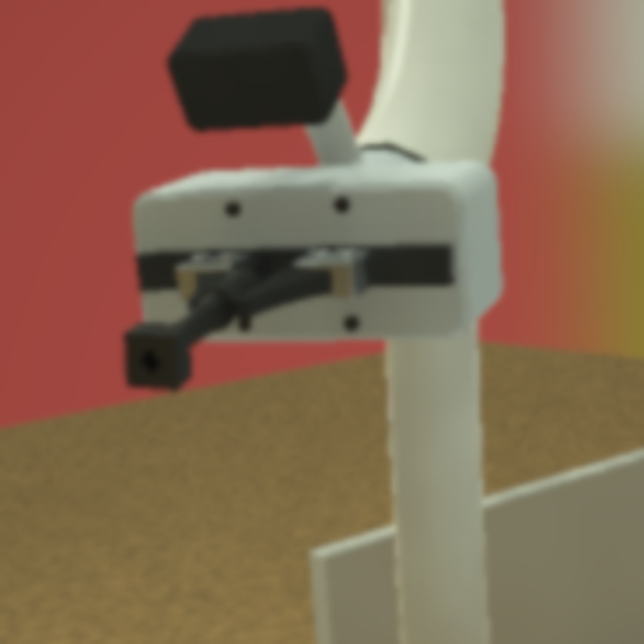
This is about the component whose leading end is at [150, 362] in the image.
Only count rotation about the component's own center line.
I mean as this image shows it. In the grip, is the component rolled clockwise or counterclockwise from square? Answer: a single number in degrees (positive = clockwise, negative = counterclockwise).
6
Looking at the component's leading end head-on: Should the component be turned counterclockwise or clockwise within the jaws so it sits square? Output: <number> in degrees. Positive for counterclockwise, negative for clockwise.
6
